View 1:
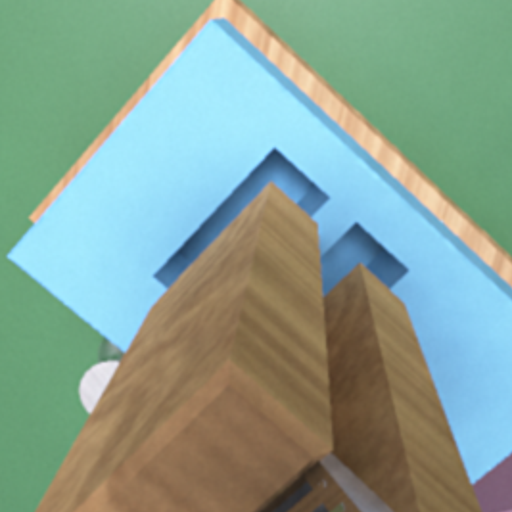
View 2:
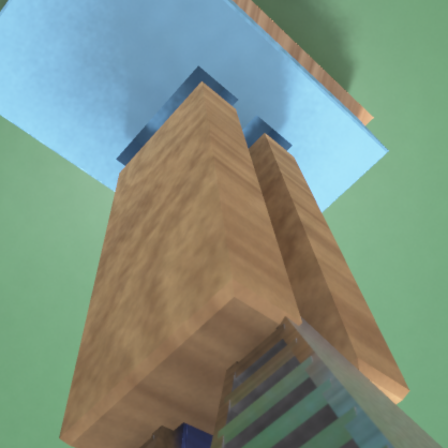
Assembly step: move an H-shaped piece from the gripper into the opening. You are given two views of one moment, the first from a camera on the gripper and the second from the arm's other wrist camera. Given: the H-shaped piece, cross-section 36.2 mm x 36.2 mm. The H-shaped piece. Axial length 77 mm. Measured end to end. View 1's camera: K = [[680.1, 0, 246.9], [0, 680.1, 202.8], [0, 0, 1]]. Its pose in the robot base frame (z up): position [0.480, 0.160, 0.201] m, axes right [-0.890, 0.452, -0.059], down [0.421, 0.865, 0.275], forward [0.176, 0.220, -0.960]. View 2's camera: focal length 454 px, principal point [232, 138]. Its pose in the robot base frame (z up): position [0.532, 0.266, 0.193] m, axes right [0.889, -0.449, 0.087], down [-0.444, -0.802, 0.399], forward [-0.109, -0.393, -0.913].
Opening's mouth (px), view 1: [279, 273]
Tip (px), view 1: [276, 302]
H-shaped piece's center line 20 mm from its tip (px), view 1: [271, 346]
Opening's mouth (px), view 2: [205, 152]
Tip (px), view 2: [207, 162]
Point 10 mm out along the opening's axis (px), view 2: [206, 166]
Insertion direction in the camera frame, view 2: [-0.09, -0.40, 0.91]
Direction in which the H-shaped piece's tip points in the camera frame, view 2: [-0.11, -0.43, 0.90]
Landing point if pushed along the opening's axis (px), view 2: [206, 146]
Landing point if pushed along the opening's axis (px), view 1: [277, 281]
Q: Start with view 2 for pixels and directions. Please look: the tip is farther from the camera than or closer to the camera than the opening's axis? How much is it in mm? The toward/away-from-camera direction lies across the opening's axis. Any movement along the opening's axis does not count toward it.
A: 1.8 mm closer
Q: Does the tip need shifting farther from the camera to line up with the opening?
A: Yes
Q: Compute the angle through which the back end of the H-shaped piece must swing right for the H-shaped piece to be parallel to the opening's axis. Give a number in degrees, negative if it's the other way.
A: -1
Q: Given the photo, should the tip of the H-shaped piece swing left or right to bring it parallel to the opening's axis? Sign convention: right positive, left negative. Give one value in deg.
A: 1
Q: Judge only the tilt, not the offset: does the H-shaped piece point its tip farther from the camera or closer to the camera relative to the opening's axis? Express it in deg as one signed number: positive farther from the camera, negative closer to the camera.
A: -2
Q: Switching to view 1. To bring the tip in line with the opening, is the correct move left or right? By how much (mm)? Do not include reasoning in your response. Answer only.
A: 0.4 mm right
